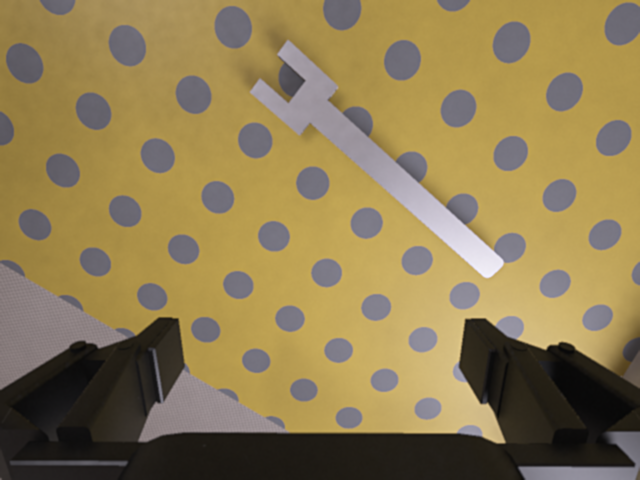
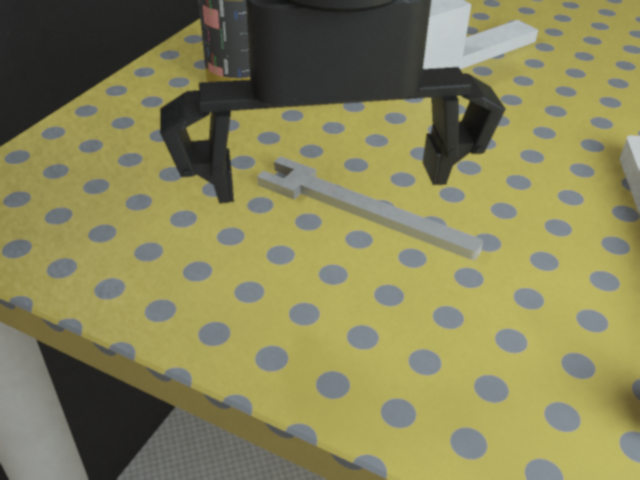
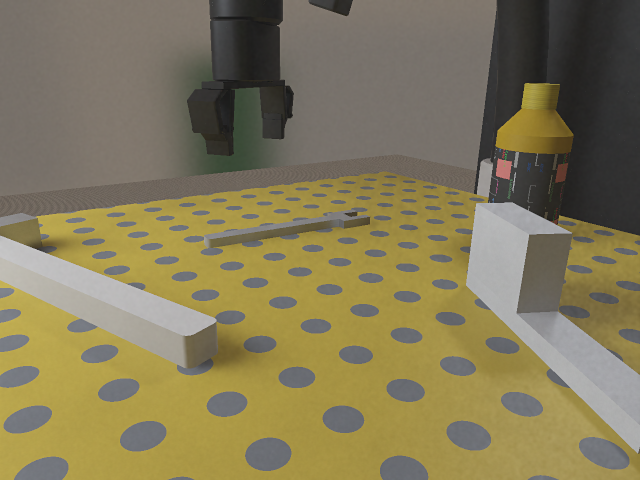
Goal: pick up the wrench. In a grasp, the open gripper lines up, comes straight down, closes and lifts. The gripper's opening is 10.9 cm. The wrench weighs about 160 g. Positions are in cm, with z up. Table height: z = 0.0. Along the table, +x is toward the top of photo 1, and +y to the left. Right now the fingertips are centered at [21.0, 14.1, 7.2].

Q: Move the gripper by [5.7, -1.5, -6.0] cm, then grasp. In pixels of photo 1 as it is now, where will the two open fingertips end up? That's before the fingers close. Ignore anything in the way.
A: [243, 178] and [457, 178]

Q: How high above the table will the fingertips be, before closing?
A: 1.1 cm

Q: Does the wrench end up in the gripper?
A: No.

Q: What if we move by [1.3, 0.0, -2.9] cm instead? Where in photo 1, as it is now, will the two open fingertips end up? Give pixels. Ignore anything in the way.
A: [203, 282] and [440, 282]

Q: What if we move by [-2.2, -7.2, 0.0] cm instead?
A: [365, 390] and [632, 391]

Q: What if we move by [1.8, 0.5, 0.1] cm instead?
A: [163, 301] and [454, 301]

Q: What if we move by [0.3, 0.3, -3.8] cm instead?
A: [205, 293] and [425, 293]
